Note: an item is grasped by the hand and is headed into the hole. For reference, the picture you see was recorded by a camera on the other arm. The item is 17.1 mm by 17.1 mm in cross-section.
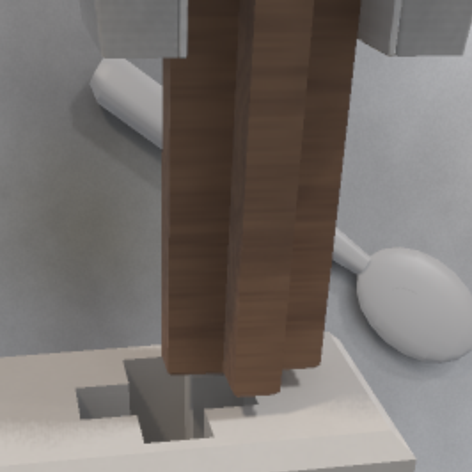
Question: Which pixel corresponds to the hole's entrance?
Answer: (165, 396)
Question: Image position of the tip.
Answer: (240, 364)
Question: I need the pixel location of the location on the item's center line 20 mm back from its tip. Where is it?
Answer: (251, 172)
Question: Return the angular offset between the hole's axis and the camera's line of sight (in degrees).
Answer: 62.4°
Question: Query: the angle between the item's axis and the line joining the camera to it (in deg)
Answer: 66.3°
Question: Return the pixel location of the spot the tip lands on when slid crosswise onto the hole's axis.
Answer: (165, 379)
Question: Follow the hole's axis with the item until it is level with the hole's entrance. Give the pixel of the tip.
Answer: (239, 381)
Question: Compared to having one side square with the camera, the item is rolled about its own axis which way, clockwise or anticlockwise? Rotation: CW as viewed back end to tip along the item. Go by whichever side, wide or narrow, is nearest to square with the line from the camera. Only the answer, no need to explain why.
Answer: Anticlockwise
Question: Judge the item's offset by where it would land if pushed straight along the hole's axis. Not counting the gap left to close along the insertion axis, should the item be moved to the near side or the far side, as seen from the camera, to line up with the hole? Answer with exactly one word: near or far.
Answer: near
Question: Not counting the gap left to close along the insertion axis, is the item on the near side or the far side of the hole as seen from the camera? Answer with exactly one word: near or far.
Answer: far
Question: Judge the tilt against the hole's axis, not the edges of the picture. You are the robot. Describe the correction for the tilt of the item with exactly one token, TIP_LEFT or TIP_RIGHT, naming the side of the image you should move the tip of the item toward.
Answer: TIP_RIGHT
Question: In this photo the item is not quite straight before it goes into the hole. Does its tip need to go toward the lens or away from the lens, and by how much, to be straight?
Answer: Away from the lens, 2.2°
